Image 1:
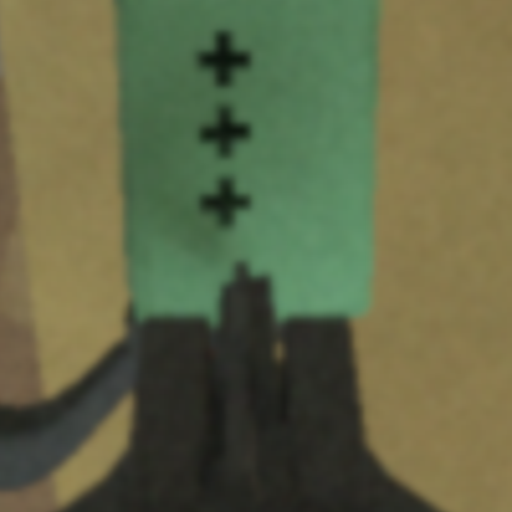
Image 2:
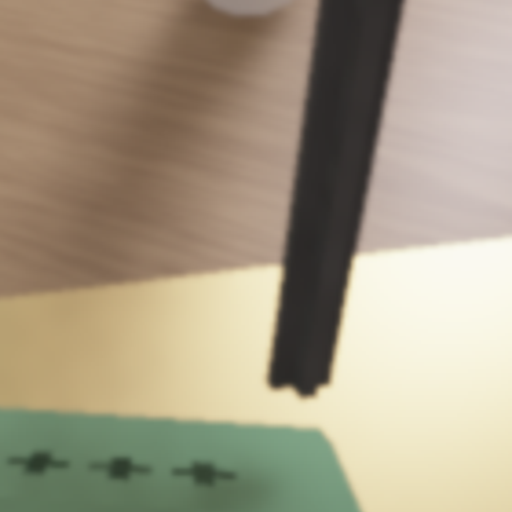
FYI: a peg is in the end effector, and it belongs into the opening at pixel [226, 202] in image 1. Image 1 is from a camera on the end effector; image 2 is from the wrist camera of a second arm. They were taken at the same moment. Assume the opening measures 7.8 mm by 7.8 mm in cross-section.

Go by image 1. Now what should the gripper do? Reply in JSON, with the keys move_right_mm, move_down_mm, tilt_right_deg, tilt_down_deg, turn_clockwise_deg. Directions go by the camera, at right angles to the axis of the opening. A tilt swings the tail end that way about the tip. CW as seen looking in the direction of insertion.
{"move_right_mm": -1.1, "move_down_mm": -10.1, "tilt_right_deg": 10, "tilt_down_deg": 0, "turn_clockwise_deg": 14}
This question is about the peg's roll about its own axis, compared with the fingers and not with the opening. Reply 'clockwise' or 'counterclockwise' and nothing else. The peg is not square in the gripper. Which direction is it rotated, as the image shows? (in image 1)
counterclockwise
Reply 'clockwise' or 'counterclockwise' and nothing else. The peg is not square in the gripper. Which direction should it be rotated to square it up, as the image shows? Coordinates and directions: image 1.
clockwise
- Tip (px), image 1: [246, 285]
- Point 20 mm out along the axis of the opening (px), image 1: [249, 227]
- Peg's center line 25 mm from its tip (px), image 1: [246, 332]
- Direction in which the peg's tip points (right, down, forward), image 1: [-0.01, -0.33, 0.94]
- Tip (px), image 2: [297, 385]
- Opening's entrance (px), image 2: [203, 473]
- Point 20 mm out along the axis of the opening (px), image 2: [219, 305]
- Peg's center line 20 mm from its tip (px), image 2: [327, 204]
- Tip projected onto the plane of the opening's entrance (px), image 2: [284, 475]
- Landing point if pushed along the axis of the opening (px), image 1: [234, 268]
